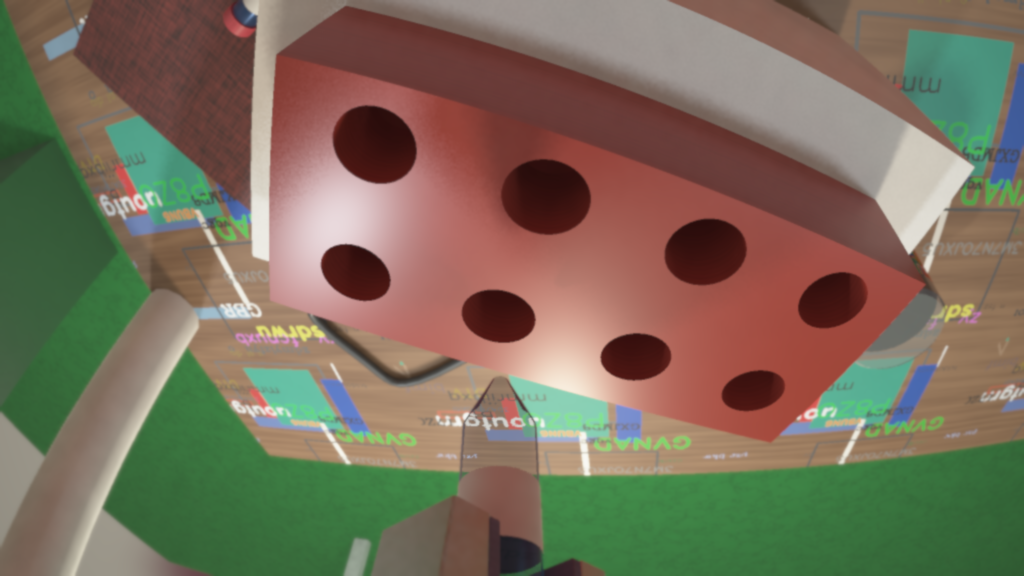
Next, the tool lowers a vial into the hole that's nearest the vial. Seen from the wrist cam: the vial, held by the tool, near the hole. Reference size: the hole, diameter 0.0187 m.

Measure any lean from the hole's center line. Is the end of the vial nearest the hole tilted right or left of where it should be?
left
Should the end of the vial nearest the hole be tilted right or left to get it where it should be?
right
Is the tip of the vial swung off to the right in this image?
No.
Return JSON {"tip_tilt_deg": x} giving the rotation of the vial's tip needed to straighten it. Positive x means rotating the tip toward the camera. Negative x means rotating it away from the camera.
{"tip_tilt_deg": 7}
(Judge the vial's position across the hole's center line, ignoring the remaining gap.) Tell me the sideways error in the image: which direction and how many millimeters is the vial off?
Right, 3 mm
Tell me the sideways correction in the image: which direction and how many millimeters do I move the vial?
Left, 3 mm
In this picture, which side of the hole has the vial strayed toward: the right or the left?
It has strayed toward the right.
